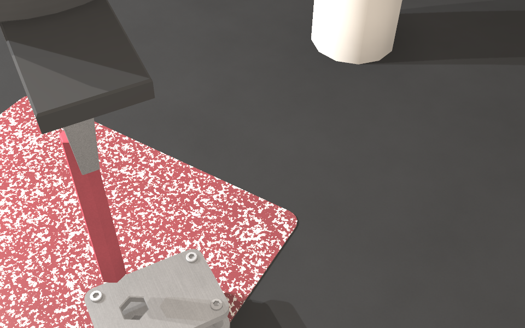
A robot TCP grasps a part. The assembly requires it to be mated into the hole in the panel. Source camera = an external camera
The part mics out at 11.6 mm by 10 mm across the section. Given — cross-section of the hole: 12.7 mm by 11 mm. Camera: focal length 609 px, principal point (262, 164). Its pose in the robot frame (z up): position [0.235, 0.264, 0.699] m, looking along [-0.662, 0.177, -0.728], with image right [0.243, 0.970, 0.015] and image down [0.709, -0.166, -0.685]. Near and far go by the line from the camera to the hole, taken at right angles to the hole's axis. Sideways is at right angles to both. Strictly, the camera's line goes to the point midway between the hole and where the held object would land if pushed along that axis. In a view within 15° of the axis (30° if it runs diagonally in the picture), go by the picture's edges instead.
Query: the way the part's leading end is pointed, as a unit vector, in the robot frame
[0.16, 0.02, -0.99]
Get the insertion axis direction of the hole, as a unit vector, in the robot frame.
[0.00, 0.00, -1.00]
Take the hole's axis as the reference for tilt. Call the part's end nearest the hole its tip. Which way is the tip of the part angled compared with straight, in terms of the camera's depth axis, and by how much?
Toward the camera, 9°
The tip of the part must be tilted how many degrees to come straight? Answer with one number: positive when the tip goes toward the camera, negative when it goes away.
-9°
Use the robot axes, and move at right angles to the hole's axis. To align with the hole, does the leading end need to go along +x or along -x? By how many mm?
6.8 mm +x
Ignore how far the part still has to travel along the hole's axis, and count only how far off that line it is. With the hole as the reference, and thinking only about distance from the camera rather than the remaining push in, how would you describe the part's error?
Further from the camera than the target
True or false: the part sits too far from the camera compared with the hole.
True
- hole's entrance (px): (134, 307)
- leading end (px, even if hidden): (113, 274)
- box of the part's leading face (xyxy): [101, 266, 125, 282]
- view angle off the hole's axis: 32°
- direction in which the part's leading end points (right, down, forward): [0.04, 0.79, 0.61]
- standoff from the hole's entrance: 18.8 mm
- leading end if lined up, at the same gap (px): (128, 285)
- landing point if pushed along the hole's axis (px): (120, 297)
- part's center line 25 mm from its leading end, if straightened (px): (103, 239)
